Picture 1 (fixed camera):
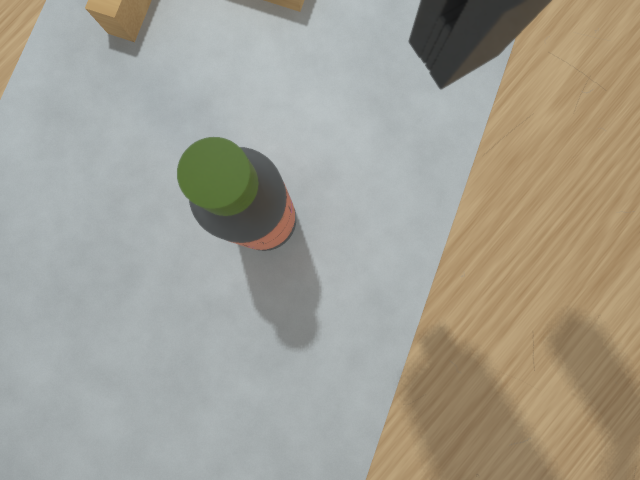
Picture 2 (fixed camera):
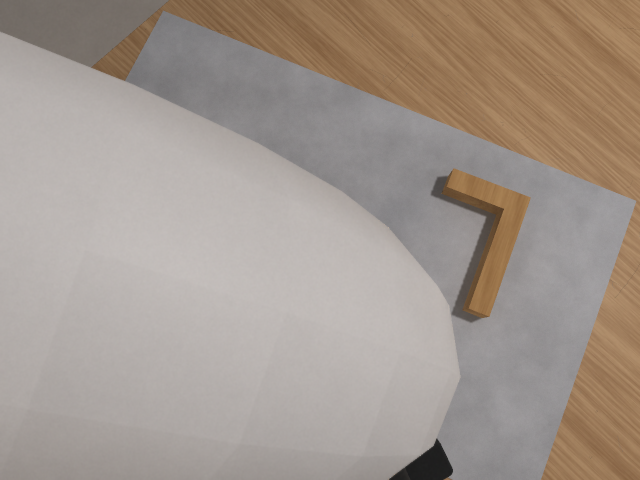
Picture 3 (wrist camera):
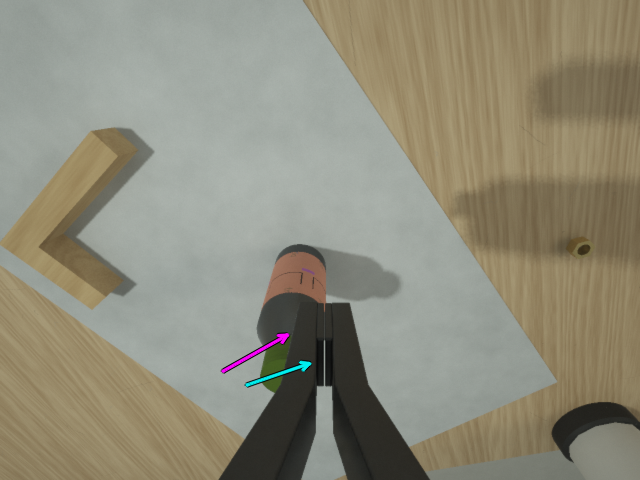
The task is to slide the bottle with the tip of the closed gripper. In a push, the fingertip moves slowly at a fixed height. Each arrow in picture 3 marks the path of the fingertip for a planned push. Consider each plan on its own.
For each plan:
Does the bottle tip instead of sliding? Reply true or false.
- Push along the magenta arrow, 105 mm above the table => true
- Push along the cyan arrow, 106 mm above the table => true
